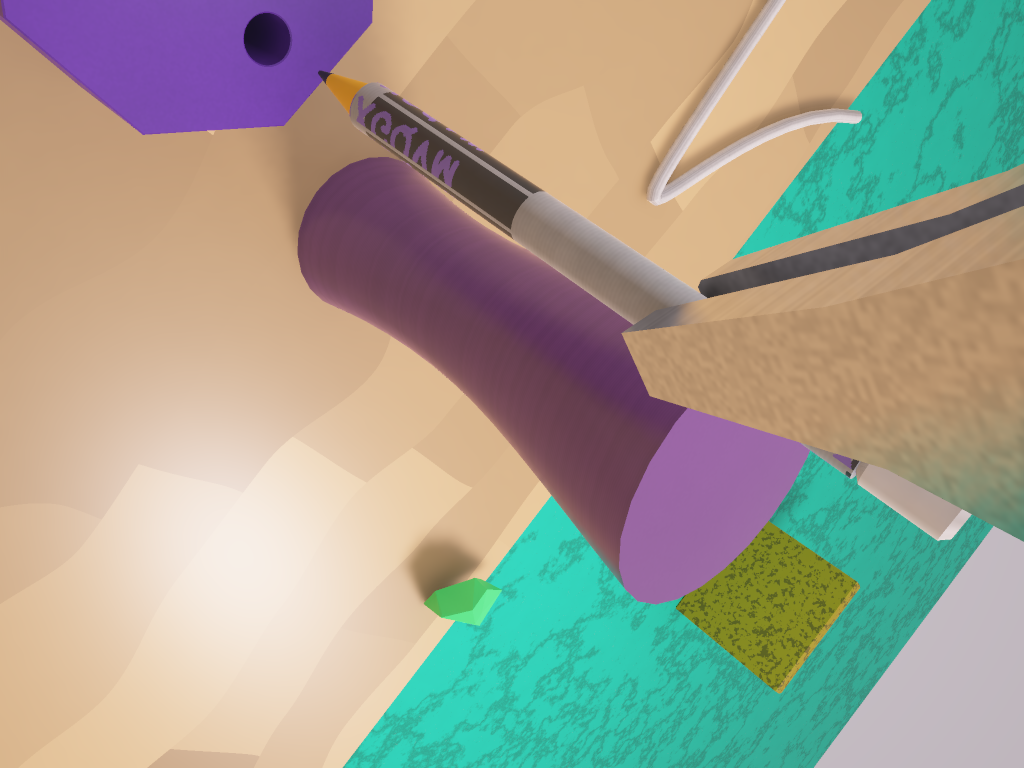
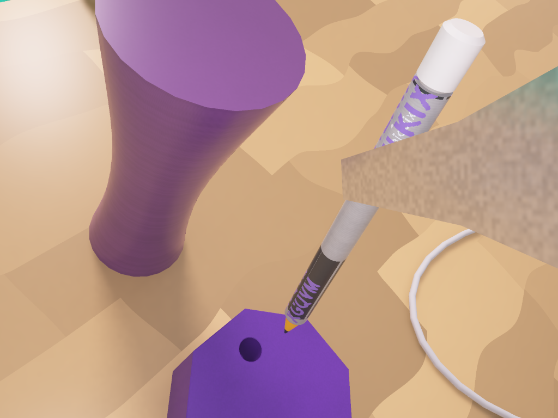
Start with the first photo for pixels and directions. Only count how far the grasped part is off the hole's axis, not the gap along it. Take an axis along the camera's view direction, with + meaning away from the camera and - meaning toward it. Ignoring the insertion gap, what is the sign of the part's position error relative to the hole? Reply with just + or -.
-

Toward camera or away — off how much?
3.3 mm toward the camera.

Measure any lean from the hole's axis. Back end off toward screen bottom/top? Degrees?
Toward screen bottom, 6°

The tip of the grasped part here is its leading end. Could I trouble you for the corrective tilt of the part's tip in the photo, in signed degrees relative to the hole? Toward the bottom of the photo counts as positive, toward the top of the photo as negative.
+6°

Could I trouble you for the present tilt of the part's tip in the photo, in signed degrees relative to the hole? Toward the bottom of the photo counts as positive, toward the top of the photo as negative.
-6°

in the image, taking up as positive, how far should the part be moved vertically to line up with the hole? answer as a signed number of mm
+1.4 mm

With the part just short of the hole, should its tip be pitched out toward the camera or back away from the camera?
Back away from the camera

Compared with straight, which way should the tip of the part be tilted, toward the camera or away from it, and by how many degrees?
Away from the camera, 11°

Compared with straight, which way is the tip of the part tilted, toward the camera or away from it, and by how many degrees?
Toward the camera, 11°
